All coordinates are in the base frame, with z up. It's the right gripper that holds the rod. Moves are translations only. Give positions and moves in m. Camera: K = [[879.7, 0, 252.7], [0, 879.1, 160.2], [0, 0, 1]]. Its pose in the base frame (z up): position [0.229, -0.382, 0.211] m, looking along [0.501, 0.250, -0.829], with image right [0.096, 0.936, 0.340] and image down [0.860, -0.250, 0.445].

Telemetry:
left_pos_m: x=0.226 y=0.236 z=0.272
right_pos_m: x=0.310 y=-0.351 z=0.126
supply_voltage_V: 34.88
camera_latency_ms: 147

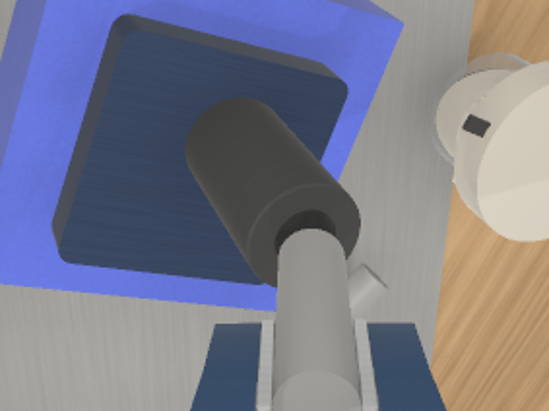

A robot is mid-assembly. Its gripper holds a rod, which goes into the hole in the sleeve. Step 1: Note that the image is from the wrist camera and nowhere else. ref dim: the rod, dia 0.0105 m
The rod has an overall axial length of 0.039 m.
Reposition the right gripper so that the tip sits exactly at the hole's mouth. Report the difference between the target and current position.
x=0.001 y=0.001 z=-0.006

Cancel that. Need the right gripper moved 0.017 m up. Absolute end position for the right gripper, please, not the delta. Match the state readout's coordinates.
x=0.310 y=-0.351 z=0.143
